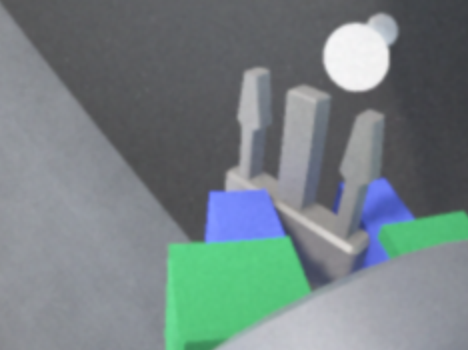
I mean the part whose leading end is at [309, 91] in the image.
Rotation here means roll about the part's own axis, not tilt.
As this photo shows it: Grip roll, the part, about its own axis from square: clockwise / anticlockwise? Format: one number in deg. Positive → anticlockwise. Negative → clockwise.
31.4

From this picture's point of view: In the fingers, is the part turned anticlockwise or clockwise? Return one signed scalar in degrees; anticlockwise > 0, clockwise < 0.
31.4

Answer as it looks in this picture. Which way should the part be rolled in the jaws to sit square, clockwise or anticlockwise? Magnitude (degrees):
Clockwise, 31.4°

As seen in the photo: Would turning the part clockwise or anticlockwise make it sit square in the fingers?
Clockwise

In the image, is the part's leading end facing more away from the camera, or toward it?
Toward
